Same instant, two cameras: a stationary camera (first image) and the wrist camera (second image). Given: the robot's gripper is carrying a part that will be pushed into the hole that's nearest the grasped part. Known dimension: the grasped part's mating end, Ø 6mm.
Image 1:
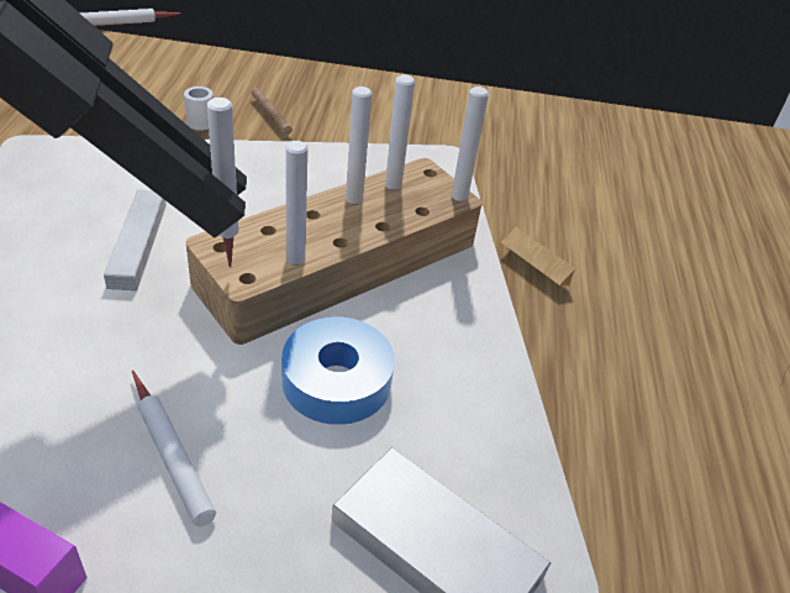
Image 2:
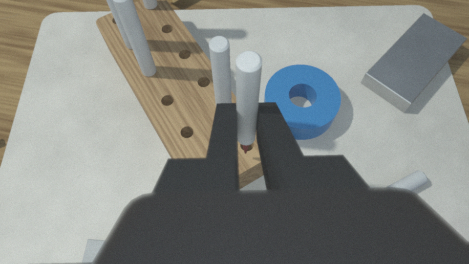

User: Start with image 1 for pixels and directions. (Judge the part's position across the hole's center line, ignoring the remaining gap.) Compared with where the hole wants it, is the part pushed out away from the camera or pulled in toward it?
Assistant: Pushed out

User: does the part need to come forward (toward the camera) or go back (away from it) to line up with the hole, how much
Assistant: forward, 1.9 mm

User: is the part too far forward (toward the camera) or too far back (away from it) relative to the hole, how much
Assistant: too far back, 1.9 mm

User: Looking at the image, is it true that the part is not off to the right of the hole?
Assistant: Yes
